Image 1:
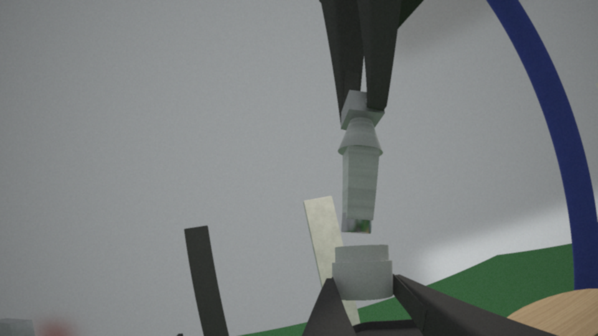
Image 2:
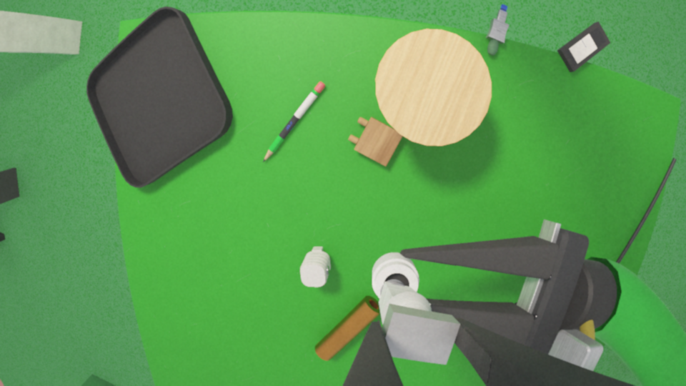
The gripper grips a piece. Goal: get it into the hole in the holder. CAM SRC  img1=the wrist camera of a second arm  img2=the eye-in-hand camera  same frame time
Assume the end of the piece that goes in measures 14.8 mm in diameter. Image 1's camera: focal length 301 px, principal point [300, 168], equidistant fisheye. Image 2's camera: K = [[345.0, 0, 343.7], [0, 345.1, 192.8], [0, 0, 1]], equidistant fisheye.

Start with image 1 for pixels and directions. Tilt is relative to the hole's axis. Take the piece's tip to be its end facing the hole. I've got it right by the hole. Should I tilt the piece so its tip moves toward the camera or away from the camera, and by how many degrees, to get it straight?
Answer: Tip toward the camera, 3°

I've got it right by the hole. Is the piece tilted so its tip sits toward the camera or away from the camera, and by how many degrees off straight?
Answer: Tip away from the camera, 3°

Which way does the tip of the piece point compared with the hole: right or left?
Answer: Left

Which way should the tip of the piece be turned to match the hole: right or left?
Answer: Right

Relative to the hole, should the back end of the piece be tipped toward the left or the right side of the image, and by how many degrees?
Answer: Toward the left side, 6 degrees

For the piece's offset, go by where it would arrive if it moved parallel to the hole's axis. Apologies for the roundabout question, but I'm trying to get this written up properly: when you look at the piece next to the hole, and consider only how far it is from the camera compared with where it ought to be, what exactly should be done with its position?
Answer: Move it closer to the camera

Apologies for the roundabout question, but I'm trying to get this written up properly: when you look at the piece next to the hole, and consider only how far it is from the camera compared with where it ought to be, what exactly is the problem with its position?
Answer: It's too far from the camera

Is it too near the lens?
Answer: No

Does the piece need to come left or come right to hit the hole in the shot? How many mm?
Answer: Right, 2.5 mm
